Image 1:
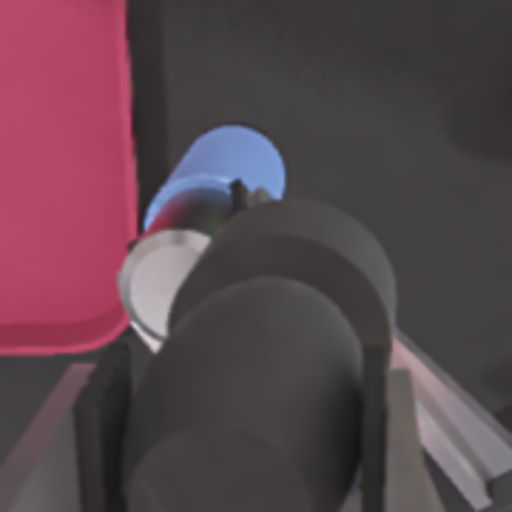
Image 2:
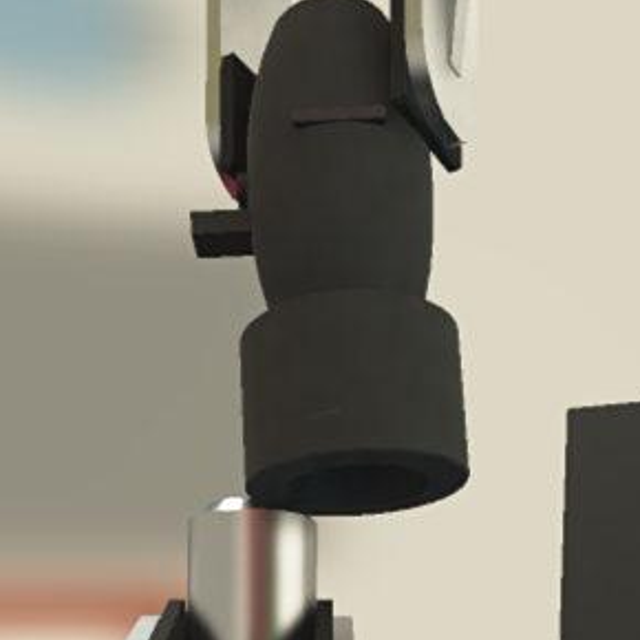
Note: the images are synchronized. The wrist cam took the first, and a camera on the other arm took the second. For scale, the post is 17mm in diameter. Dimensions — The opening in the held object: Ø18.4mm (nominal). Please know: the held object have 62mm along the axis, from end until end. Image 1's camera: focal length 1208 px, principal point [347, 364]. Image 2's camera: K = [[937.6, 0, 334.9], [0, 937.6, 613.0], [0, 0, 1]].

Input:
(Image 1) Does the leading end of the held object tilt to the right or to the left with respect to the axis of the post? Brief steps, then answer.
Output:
Leading end at [295, 297]
50 mm back along its center line: [240, 452]
If it were straight, that would be at [269, 450]
The difference has a component of 26.9 px to the left
At about 10.2 px/mm, that's 26.9 / 10.2 = 2.6 mm
Its back end leans asin(2.6 / 50) = 3° that way, so its leading end points to the right
=> right
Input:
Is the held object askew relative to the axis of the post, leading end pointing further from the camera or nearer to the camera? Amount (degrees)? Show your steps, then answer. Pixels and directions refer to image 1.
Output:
If it were straight, the held object would be seen about 18° from end-on
It's seen about 19° from end-on
Its back end leans 19 - 18 = 1° further from the camera, so its leading end points nearer to the camera
=> nearer, 1°
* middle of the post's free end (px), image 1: [179, 293]
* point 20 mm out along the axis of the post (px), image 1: [156, 341]
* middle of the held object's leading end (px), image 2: [357, 487]
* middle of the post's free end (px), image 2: [253, 511]
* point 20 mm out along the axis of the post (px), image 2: [255, 367]
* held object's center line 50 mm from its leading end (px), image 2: [336, 124]
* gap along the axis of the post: 0.9 mm
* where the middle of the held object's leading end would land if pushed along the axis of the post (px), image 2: [357, 494]
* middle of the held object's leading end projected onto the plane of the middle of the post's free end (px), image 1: [295, 295]
